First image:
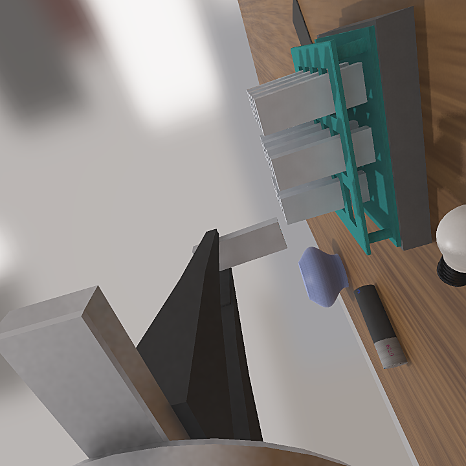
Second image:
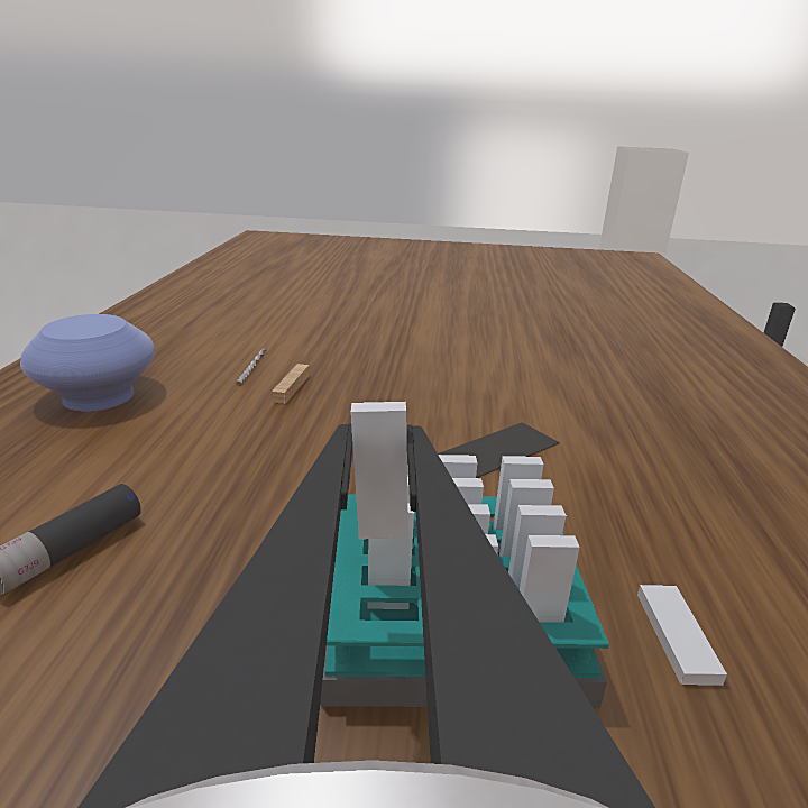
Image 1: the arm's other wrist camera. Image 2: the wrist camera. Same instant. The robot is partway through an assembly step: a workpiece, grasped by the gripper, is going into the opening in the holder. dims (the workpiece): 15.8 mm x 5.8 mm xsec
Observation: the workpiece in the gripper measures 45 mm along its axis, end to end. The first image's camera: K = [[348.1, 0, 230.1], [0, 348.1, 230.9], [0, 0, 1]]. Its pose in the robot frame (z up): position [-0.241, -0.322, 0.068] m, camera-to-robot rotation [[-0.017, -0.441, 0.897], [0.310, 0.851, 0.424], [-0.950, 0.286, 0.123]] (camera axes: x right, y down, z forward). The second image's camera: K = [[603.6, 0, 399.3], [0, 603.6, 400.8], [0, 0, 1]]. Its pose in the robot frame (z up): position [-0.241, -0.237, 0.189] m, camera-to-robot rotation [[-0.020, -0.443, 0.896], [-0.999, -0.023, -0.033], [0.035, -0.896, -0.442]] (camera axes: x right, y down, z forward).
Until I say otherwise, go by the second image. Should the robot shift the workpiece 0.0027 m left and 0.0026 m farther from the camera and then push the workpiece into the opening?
No. That move goes the wrong way. Tilt the workpiece's rear end 3° right, pivoting on its leading end. Move the workpiece 0.0027 m right and 0.0026 m farther from the camera. Then guide it straight in.
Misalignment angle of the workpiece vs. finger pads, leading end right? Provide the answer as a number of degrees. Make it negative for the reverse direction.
+3
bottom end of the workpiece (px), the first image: [281, 232]
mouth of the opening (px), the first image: [349, 205]
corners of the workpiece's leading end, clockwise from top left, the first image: [276, 216], [285, 242], [287, 248], [277, 221]
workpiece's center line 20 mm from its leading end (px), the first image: [244, 245]
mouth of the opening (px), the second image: [389, 609]
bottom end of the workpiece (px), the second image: [383, 532]
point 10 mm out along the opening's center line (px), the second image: [390, 587]
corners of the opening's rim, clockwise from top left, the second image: [360, 597], [417, 598], [419, 620], [359, 620]
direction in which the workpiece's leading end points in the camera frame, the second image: [0.02, 0.90, 0.44]
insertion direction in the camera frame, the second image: [-0.03, 0.90, 0.44]
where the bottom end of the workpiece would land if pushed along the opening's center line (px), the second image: [381, 614]
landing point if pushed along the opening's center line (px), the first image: [352, 211]
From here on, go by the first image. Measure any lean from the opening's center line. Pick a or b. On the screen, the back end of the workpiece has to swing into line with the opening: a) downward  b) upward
b
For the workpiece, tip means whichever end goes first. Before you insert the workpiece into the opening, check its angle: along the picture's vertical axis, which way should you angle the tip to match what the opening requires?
Down
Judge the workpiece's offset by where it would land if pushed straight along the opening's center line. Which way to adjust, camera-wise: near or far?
Far.
